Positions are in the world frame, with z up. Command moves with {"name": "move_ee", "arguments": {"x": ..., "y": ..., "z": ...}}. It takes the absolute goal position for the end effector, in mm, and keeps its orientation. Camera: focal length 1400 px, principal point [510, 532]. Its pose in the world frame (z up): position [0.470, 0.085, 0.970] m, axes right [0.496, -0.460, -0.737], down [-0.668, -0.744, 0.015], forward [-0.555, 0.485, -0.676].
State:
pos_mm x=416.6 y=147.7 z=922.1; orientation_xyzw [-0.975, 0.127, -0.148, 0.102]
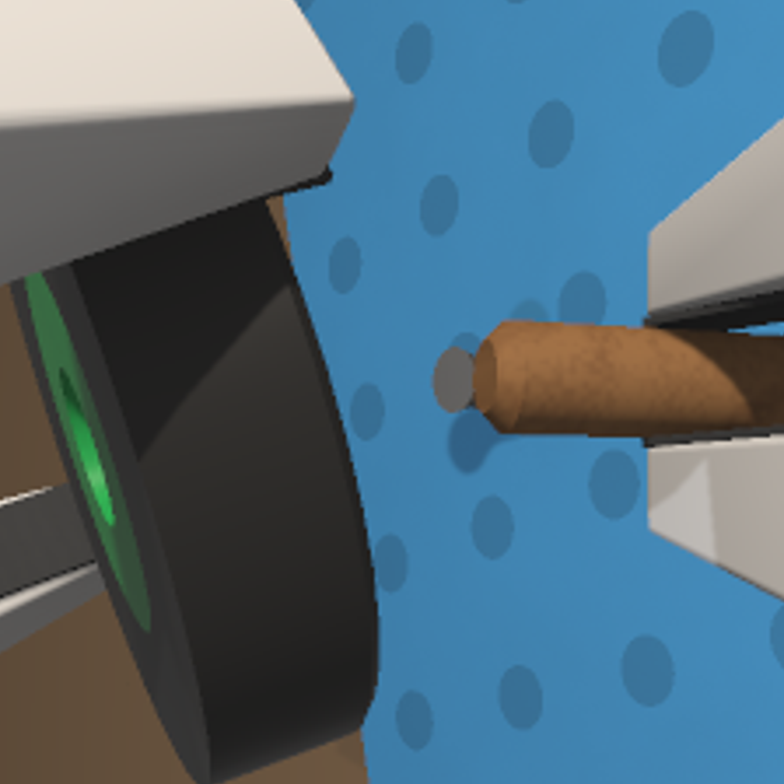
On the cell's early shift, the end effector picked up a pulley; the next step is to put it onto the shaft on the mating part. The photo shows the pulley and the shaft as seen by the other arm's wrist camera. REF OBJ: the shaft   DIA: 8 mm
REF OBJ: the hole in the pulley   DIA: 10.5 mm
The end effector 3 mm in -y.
{"name": "move_ee", "arguments": {"x": 416.6, "y": 144.7, "z": 922.1}}

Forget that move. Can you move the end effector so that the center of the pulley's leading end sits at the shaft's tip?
{"name": "move_ee", "arguments": {"x": 422.4, "y": 145.5, "z": 906.5}}

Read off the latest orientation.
[-0.975, 0.127, -0.148, 0.102]
